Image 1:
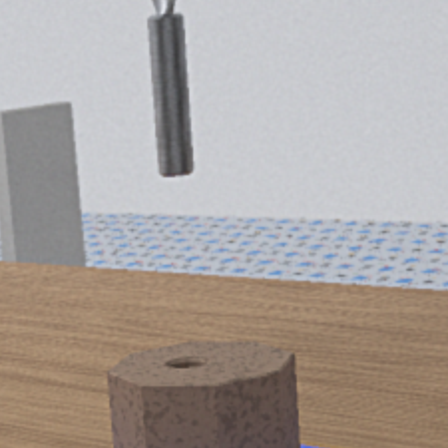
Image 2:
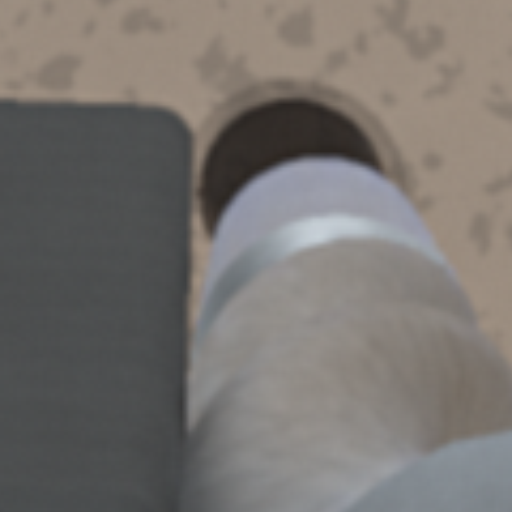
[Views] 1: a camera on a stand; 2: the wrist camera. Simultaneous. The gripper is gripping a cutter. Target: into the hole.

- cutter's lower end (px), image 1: [176, 175]
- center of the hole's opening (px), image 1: [187, 362]
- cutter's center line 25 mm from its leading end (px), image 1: [171, 99]
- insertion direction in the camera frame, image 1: [0.10, 0.97, 0.21]
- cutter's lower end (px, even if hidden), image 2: [320, 268]
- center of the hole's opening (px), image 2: [291, 193]
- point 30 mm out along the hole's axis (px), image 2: [294, 218]
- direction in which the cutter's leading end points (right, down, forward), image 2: [-0.01, -0.08, 1.00]
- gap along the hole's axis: 63.9 mm
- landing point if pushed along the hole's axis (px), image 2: [309, 203]
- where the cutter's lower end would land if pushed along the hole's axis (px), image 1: [190, 361]
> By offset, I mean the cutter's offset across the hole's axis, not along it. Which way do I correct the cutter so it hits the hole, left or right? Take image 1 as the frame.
left
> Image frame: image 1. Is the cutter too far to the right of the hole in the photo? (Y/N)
Y
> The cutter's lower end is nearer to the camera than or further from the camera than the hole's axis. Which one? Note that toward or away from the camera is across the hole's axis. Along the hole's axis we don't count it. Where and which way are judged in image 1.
further
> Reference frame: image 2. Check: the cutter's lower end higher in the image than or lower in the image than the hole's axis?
lower
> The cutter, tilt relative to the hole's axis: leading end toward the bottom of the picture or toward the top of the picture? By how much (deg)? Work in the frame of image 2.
0 deg
